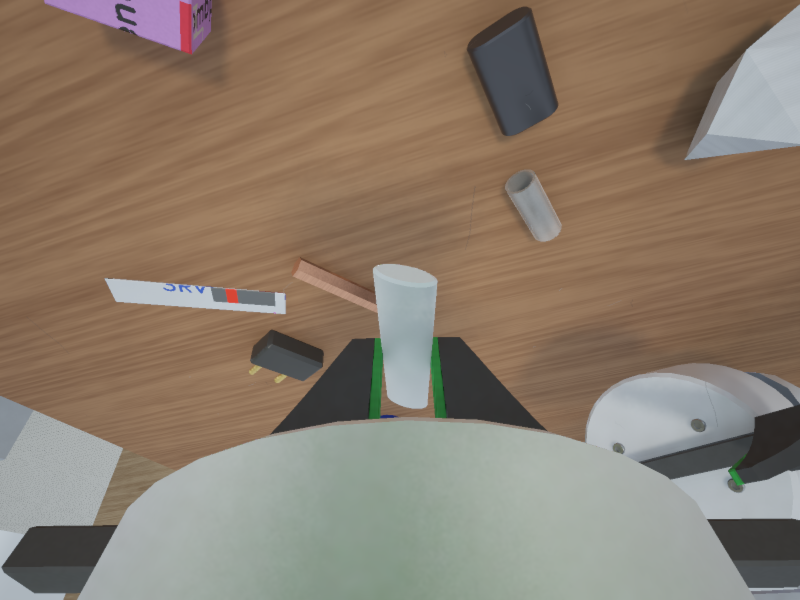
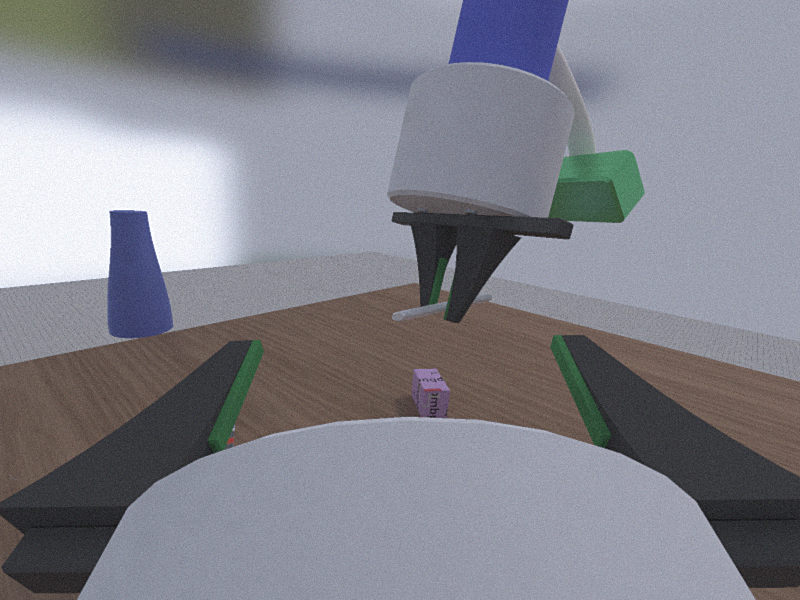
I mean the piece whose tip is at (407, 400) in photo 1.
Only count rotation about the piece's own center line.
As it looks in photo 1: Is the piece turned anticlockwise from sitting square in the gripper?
No

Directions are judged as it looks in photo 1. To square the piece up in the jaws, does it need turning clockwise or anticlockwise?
Anticlockwise

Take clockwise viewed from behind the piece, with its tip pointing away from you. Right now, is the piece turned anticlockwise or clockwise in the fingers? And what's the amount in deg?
17.4° clockwise

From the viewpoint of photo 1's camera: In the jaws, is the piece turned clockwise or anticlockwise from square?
Clockwise
